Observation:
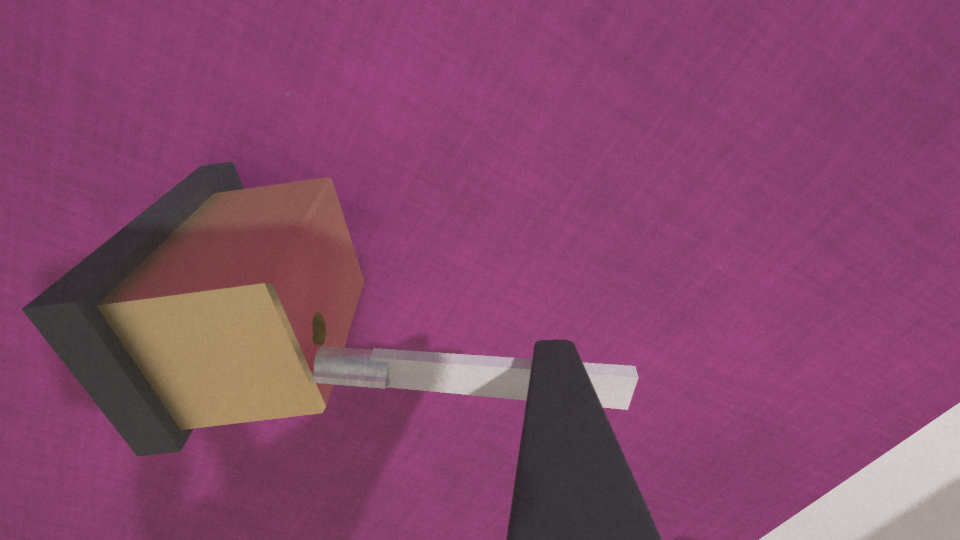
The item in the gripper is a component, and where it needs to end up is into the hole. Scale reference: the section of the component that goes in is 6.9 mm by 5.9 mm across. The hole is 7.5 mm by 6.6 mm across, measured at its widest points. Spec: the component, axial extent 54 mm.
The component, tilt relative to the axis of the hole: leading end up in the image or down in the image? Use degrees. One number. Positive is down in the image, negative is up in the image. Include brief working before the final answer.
Leading end at (319, 362)
50 mm back along its center line: (605, 386)
If it were straight, that would be at (606, 327)
The difference has a component of 60.1 px down in the image
At about 5.92 px/mm, that's 60.1 / 5.92 = 10.2 mm
Its rear end leans asin(10.2 / 50) = 12° that way, so its leading end points up in the image
So: -12
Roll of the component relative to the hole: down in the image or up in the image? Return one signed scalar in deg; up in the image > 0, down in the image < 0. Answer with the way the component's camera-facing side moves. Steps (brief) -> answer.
Across its leading end, its midline runs from (312, 377) to (325, 349)
Matched to the hole, that would run from (312, 376) to (325, 349)
So it's rolled about 2° down in the image
So: -2
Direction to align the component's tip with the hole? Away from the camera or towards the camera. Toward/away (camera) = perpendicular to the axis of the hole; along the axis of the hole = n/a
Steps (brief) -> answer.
Leading end at (319, 362), hole at (319, 328)
Gap along the axis ≈ 2.1 mm
Pushed straight in, it lands at (307, 364)
Its miss has a component of 14.8 px towards the camera
Scale that way ≈ 2.17 px/mm
Offset = 14.8 / 2.17 = 6.8 mm
So: Away
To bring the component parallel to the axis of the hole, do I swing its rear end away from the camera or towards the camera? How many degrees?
Towards, 3°
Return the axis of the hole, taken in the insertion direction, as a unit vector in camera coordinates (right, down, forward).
[-0.99, 0.13, 0.05]
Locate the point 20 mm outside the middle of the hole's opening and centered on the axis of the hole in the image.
(423, 315)
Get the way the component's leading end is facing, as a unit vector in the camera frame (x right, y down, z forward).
[-1.00, -0.08, 0.02]
